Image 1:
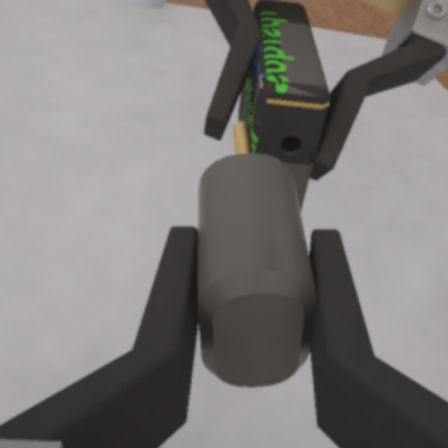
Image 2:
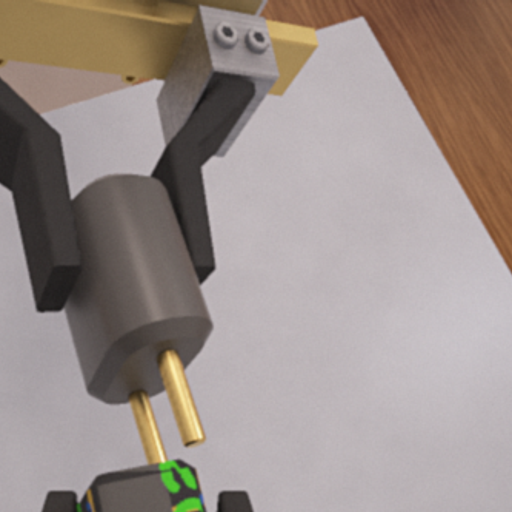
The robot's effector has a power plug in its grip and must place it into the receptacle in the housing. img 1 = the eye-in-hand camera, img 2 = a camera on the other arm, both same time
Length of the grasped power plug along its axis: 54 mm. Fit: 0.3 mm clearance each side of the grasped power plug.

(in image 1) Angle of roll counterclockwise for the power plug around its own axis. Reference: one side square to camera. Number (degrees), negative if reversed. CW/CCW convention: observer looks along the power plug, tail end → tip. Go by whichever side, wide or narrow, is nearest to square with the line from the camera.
-4
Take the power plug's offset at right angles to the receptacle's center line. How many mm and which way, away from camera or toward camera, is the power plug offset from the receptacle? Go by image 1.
9 mm toward the camera.
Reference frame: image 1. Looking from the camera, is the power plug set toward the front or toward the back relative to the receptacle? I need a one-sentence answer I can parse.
It is set toward the front.
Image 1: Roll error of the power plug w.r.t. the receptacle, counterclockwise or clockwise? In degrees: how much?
8° counterclockwise
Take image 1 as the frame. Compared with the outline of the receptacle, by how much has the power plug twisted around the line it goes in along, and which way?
Anticlockwise, 8°.
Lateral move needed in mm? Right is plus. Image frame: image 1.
11 mm
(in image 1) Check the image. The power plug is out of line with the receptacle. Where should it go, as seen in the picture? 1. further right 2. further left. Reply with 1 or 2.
1
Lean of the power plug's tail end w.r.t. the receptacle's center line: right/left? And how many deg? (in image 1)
2° right
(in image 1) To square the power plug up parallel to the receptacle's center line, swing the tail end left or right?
Left
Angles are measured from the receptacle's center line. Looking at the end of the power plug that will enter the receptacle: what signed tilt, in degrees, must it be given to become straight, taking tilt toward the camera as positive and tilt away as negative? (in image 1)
-4°
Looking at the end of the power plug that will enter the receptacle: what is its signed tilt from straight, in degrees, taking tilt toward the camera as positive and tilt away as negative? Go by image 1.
4°
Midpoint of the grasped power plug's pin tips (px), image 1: [241, 156]
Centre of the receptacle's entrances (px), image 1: [284, 173]
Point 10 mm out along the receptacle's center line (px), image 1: [287, 197]
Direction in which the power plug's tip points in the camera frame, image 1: [-0.05, -0.63, 0.77]
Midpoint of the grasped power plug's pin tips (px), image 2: [177, 460]
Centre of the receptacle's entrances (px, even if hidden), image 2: [111, 492]
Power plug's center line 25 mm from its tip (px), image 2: [141, 344]
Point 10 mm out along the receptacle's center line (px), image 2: [101, 443]
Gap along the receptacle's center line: 3 mm
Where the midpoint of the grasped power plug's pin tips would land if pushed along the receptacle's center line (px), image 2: [180, 474]
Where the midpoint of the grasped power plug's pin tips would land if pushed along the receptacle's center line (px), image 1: [241, 150]
